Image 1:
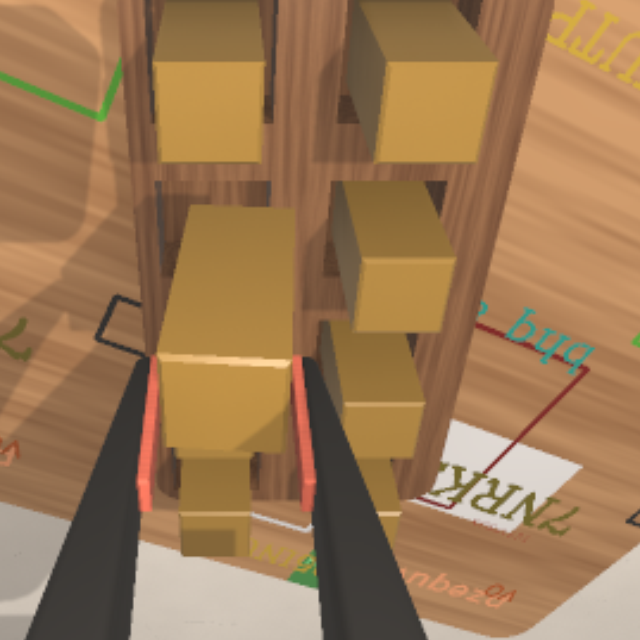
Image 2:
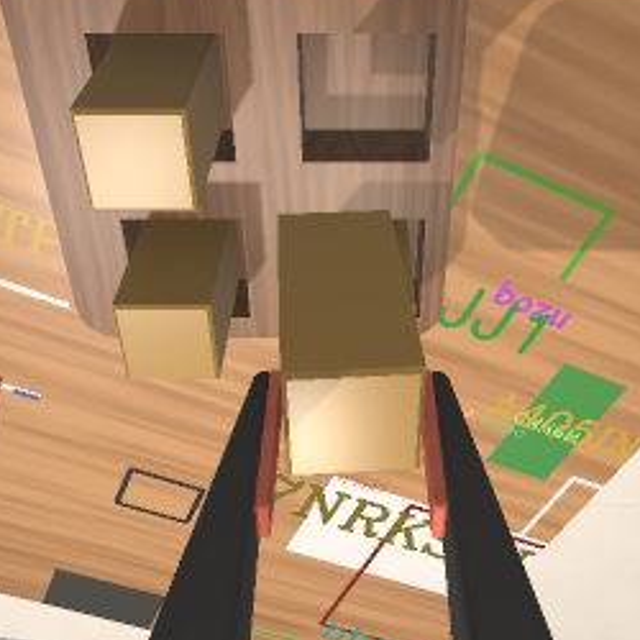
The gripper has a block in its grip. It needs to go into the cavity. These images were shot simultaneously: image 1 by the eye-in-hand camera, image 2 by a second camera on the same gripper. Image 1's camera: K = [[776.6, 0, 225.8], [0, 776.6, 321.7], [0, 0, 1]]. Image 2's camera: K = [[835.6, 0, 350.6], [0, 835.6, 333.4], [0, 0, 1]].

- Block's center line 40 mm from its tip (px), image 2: [351, 401]
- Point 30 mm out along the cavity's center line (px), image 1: [211, 302]
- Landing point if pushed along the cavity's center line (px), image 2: [336, 173]
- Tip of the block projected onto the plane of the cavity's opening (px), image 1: [239, 170]

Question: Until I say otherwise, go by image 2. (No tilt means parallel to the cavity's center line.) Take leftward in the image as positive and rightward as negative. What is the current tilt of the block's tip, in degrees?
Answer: 5°

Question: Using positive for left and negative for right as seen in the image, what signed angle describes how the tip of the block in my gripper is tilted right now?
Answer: 5°
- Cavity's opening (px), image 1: [213, 230]
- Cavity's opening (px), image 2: [366, 100]
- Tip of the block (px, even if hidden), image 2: [334, 257]

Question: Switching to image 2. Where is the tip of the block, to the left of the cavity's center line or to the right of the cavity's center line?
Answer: Left

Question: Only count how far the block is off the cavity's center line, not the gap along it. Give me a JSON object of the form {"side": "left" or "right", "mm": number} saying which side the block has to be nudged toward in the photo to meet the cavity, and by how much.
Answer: {"side": "right", "mm": 6.3}
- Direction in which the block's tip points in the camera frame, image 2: [-0.08, -0.60, 0.79]
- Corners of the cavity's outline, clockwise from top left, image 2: [296, 33], [437, 33], [429, 161], [301, 161]
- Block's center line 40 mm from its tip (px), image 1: [226, 385]
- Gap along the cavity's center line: 34.0 mm
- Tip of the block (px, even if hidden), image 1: [242, 248]

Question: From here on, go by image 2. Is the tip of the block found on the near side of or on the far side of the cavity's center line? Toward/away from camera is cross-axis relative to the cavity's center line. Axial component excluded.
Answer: Far side

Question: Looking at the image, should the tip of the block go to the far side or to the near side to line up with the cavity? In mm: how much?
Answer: Near side, 16.4 mm

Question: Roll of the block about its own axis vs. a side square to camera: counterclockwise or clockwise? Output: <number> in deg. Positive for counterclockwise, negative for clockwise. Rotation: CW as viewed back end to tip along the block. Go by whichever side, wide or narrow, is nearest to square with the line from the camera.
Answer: -5

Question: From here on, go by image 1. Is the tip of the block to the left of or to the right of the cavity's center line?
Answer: Right

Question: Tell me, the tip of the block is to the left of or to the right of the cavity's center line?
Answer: Right
